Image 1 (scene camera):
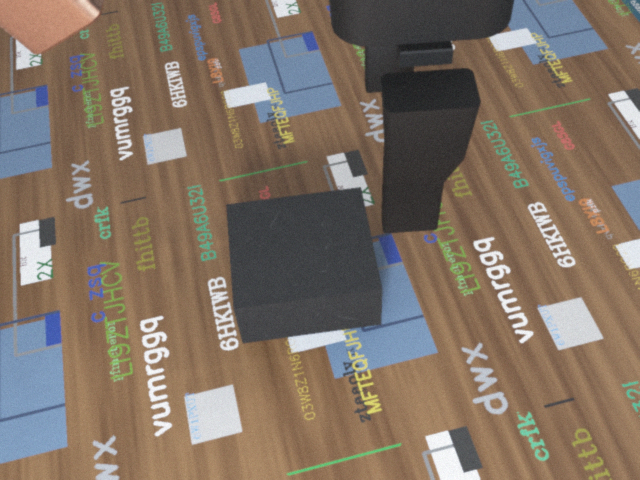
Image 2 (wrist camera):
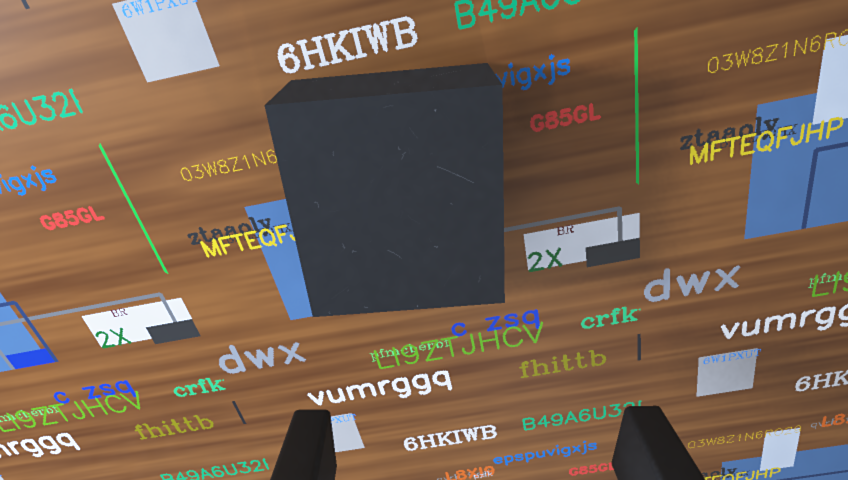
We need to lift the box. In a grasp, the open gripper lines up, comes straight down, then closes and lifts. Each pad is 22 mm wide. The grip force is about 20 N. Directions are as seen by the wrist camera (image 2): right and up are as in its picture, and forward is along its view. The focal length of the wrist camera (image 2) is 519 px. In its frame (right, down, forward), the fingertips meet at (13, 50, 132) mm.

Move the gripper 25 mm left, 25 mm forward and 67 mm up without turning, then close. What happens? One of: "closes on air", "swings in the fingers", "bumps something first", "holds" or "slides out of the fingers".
holds

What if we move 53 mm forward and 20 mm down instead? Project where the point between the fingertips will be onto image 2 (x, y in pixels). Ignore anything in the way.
(461, 436)

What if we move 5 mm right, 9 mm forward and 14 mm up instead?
(489, 373)

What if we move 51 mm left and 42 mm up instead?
(274, 271)

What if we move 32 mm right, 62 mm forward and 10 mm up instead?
(544, 349)

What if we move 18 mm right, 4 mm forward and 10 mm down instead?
(543, 470)
